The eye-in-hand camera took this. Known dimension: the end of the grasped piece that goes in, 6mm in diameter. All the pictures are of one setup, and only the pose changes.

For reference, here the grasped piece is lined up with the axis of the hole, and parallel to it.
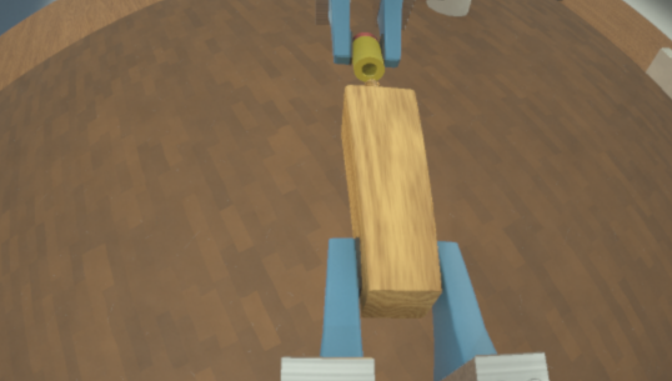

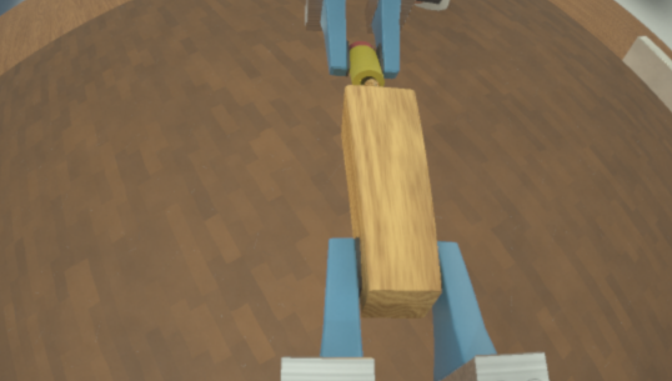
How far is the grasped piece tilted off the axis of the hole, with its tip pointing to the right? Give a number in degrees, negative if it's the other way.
3
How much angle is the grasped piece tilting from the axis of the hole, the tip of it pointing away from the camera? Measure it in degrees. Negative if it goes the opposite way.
2
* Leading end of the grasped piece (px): [371, 84]
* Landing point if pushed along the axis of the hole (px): [371, 82]
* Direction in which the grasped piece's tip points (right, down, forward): [0.01, -0.89, 0.45]
